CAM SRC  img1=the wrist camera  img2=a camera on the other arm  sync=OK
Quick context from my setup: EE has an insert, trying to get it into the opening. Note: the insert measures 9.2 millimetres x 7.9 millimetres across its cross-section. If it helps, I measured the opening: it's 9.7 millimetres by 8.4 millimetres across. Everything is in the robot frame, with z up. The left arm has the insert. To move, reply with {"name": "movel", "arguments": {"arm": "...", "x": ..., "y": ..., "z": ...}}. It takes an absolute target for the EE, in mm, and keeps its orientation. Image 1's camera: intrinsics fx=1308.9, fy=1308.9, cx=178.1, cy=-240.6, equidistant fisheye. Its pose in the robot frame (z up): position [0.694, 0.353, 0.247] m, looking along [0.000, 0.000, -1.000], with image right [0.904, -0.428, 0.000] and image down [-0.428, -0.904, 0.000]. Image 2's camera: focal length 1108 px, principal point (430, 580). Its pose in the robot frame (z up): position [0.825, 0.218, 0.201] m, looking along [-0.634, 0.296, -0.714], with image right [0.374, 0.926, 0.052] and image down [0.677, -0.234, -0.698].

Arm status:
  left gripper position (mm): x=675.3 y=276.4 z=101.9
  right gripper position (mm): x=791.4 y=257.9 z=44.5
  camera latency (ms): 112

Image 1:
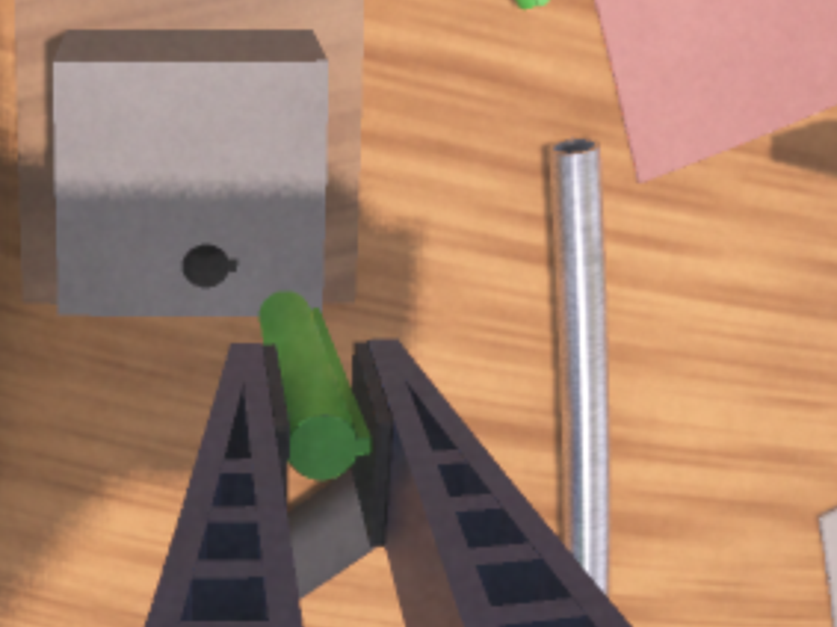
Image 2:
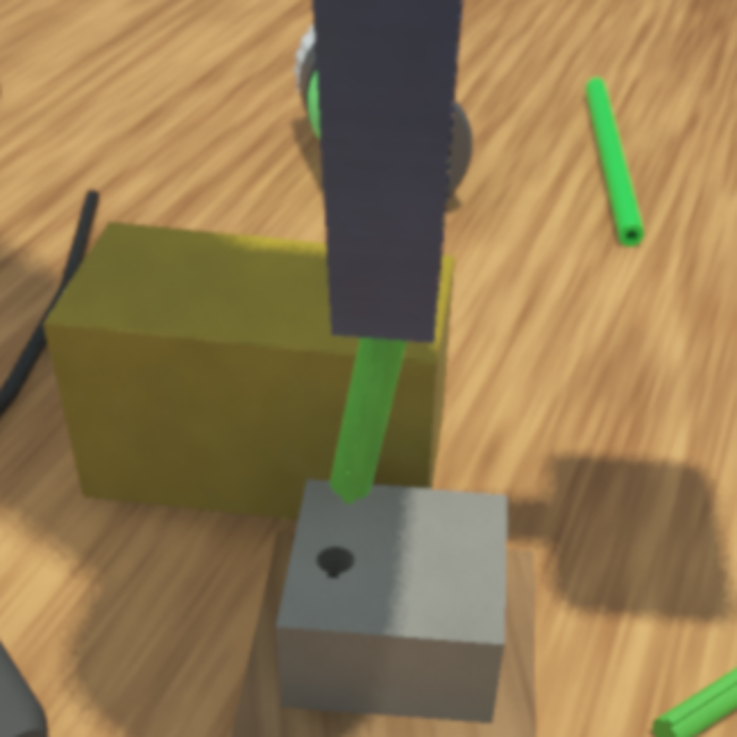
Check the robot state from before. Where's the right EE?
x=791.4 y=257.9 z=44.5
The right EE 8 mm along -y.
{"name": "movel", "arguments": {"arm": "right", "x": 791.4, "y": 249.9, "z": 44.5}}
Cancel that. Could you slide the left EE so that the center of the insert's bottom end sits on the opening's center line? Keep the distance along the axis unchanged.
{"name": "movel", "arguments": {"arm": "left", "x": 663.2, "y": 277.2, "z": 101.9}}
